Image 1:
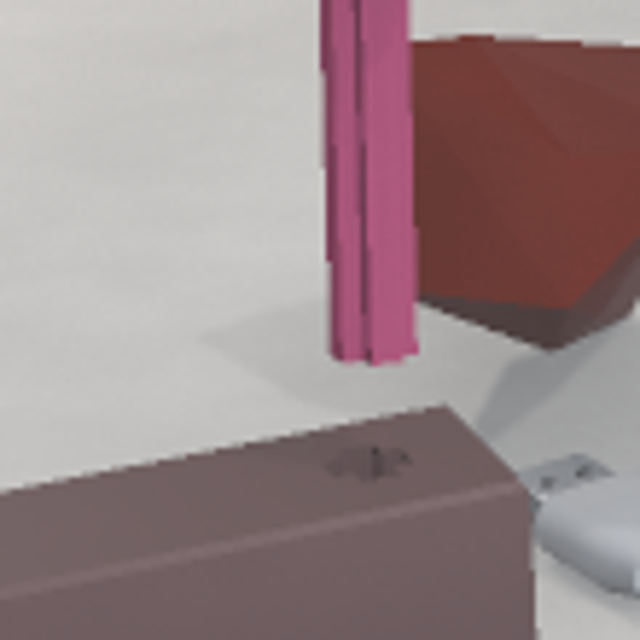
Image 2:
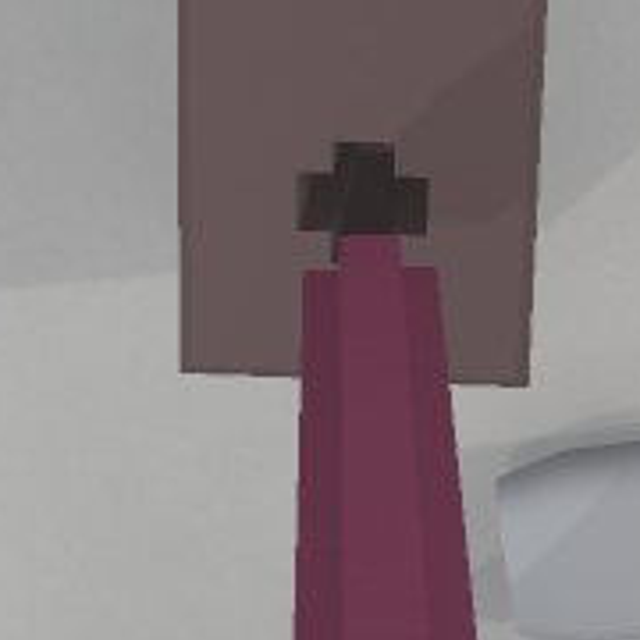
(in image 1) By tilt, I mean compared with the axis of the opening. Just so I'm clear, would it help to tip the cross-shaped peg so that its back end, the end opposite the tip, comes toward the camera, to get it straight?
Yes
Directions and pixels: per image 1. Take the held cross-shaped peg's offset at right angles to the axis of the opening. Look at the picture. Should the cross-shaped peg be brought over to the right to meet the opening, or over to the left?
left
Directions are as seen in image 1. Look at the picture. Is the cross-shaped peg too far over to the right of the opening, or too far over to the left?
right
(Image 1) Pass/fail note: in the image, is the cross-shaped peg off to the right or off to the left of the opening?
Off to the right
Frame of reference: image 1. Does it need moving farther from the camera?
No.
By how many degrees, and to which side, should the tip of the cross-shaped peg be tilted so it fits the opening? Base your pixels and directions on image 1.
2° to the right
